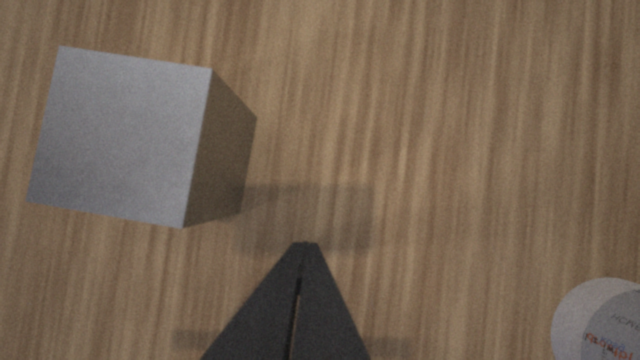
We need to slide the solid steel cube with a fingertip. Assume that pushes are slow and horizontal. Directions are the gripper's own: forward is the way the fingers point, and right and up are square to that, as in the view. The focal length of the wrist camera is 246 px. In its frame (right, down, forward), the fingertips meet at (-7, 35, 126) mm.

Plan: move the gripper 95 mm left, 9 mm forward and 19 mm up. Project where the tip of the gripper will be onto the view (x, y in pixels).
(126, 203)

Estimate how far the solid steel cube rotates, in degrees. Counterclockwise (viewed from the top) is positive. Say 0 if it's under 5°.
0
